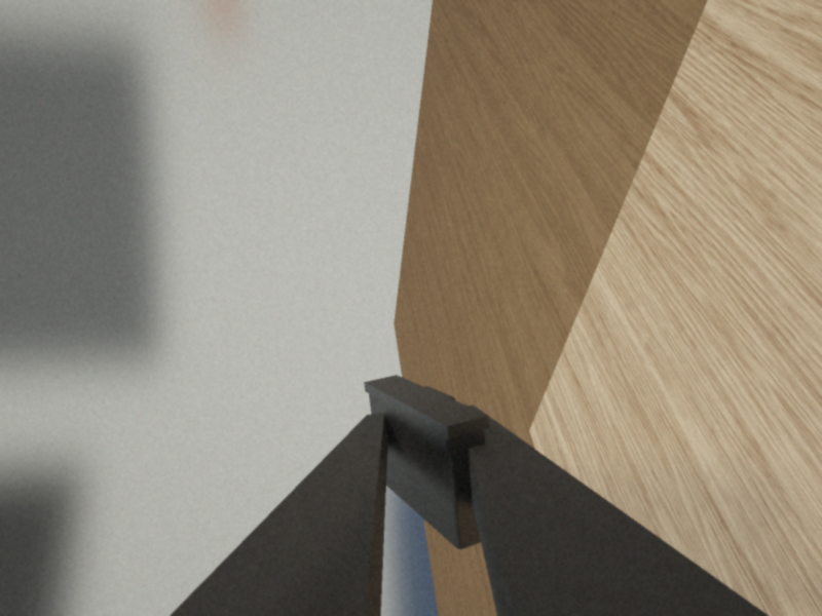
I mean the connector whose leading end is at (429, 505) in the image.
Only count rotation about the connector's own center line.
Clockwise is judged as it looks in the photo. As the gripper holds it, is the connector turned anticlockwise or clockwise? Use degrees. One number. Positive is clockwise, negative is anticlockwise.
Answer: -25

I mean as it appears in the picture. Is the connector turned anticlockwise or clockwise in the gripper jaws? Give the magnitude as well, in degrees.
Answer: Anticlockwise, 25°

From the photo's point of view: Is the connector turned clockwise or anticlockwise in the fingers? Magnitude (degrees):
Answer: Anticlockwise, 25°
